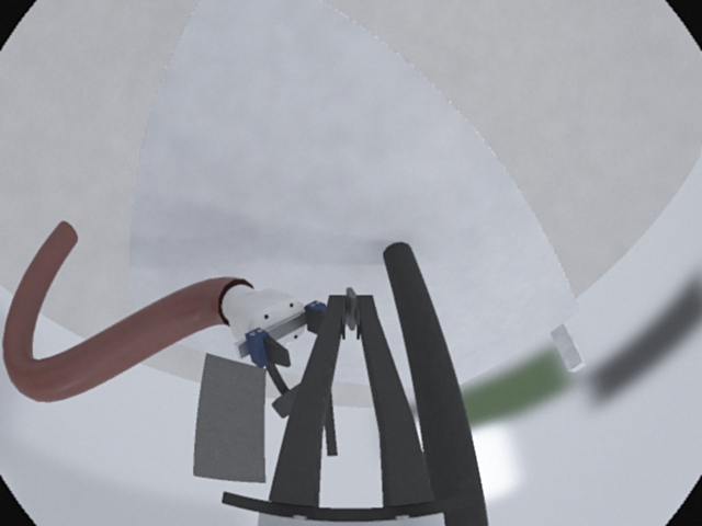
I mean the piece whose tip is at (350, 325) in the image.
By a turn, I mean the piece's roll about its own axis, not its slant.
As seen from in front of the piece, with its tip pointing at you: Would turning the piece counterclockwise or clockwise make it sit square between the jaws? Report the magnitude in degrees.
23° counterclockwise
